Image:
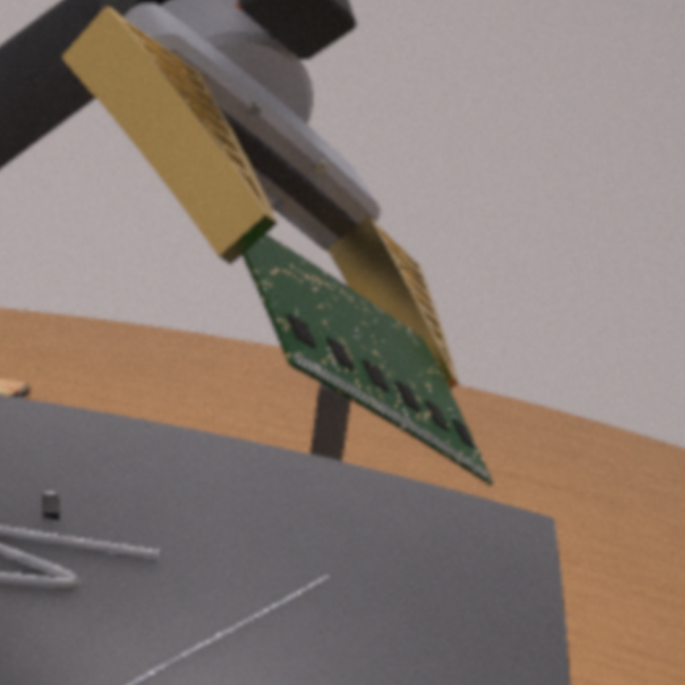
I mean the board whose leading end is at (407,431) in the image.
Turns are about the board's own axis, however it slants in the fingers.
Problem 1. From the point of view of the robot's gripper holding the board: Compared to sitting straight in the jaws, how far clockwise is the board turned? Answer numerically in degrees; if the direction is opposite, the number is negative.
5.6
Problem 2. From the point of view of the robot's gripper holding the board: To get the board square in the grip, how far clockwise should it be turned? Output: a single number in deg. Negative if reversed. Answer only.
-5.6
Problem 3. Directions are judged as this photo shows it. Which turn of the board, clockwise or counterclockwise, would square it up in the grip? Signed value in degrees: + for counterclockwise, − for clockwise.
-5.6
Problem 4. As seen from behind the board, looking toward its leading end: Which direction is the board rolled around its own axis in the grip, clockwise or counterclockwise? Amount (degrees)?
clockwise, 5.6°
